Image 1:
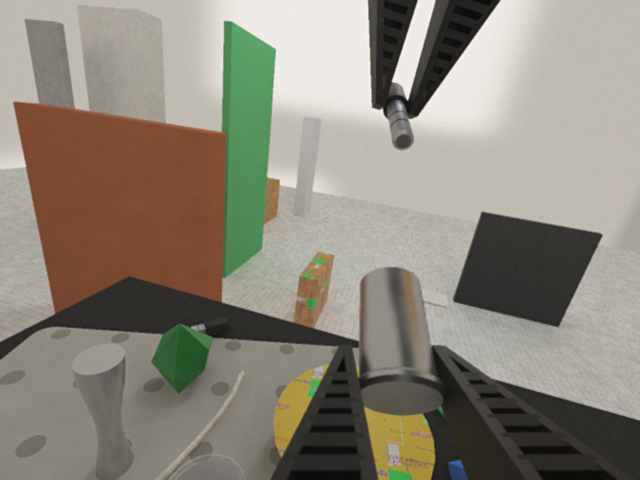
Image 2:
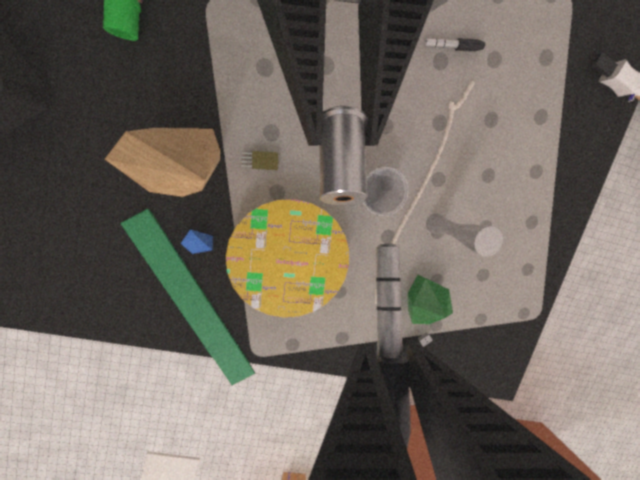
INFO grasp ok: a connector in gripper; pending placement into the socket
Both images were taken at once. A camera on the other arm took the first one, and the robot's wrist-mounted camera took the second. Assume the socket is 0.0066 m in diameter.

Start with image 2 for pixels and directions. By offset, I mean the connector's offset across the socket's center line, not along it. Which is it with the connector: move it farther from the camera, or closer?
Move it farther from the camera, 34.4 mm.

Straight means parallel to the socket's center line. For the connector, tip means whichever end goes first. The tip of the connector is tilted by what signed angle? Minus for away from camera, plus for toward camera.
+2°

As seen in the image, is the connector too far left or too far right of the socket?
Too far right

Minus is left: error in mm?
13.4 mm
